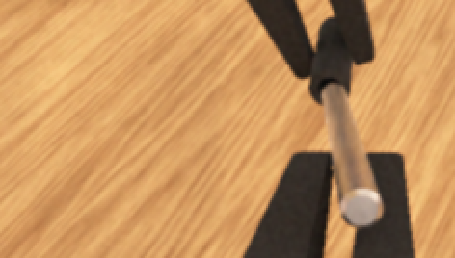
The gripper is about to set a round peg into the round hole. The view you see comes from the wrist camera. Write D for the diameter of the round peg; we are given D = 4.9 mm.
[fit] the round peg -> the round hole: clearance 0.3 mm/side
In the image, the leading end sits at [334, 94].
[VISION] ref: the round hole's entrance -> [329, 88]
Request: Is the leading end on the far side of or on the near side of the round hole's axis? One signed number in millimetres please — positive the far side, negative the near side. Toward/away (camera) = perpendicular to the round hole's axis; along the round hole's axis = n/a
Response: -5

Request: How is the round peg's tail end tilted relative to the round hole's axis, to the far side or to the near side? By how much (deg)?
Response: 17° to the near side

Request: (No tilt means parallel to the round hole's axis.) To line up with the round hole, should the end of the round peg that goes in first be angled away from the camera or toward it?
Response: toward

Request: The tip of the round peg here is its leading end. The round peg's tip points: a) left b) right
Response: a

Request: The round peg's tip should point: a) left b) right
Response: b

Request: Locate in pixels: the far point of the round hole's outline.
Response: [328, 99]

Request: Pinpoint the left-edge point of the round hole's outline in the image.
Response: [317, 87]

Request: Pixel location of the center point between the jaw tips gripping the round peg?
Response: [350, 162]

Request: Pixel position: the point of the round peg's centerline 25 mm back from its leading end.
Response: [340, 122]

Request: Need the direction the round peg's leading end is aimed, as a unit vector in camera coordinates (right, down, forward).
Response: [-0.14, -0.32, 0.94]

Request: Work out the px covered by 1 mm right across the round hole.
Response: 4.6

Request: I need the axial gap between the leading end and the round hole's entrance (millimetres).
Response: 13

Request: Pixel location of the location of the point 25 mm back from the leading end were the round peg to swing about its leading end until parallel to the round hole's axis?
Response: [326, 161]

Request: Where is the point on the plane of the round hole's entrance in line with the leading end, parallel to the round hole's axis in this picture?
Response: [337, 66]
